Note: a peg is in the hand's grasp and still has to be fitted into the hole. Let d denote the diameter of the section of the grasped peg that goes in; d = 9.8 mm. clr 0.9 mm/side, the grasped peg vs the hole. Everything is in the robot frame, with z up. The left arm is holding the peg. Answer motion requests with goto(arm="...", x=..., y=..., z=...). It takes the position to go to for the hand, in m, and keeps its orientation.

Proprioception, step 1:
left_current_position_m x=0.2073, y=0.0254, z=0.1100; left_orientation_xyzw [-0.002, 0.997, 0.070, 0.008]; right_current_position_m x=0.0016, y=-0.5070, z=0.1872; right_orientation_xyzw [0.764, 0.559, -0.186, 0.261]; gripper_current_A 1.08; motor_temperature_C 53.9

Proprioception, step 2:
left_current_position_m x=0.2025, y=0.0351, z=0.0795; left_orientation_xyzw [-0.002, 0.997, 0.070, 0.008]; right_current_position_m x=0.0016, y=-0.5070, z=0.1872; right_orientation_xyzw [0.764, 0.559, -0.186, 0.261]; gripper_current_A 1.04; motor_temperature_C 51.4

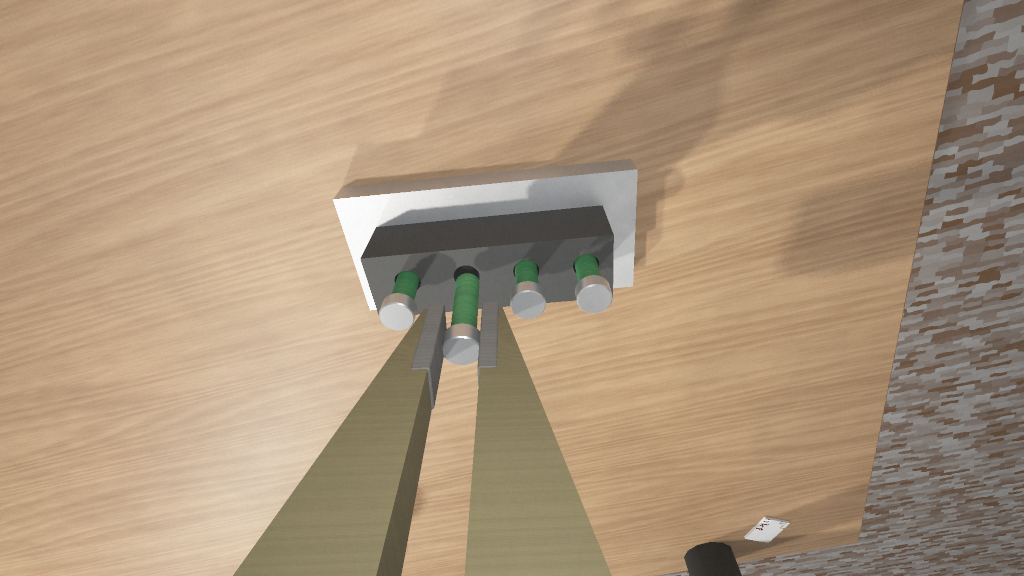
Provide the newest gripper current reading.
1.04 A
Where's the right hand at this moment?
x=0.0016, y=-0.5070, z=0.1872
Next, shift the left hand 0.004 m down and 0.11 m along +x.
goto(arm="left", x=0.3125, y=0.0351, z=0.0755)
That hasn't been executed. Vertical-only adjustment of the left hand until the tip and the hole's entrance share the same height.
goto(arm="left", x=0.2025, y=0.0351, z=0.0678)
